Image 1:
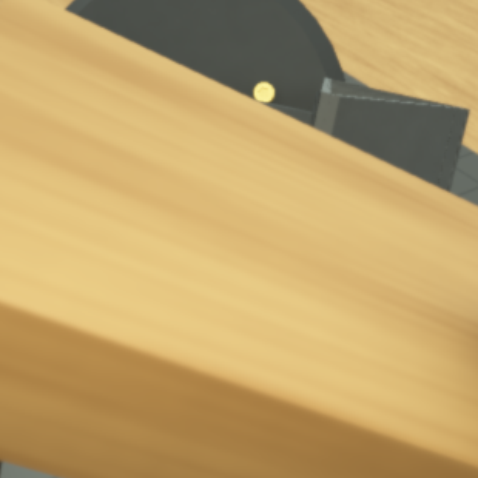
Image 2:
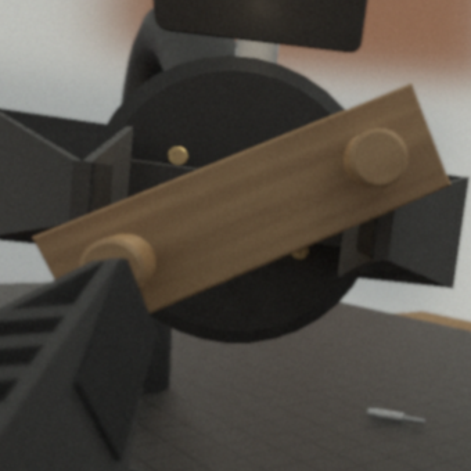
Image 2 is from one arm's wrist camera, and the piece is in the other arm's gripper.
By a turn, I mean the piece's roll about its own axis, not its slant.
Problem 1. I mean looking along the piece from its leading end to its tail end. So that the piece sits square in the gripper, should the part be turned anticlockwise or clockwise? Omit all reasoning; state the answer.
Clockwise
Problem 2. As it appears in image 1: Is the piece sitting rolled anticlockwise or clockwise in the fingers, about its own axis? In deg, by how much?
30° clockwise
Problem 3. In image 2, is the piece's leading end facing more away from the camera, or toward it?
Toward
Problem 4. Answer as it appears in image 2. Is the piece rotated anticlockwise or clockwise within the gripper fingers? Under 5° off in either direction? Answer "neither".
Anticlockwise
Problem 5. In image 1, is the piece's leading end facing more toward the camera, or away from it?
Away
